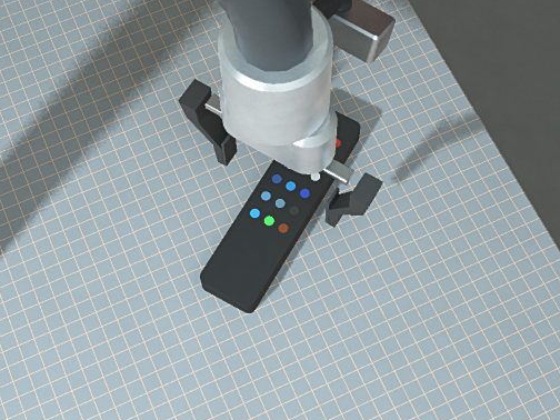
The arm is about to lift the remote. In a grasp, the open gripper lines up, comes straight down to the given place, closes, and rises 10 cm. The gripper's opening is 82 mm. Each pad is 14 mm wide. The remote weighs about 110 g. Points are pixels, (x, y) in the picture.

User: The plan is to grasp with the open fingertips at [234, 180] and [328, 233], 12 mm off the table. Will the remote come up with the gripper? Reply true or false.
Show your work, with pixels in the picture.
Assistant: Way in: clear.
The fingers overlap it by 6 mm from their tips.
Width at the pads: 44 mm
Once gripped, the pads press on it head-on.
Weight: about 110 g
Center of mass: [282, 203], 4 mm horizontally from the middle of where it's gripped
The pads can hold that.
Answer: true
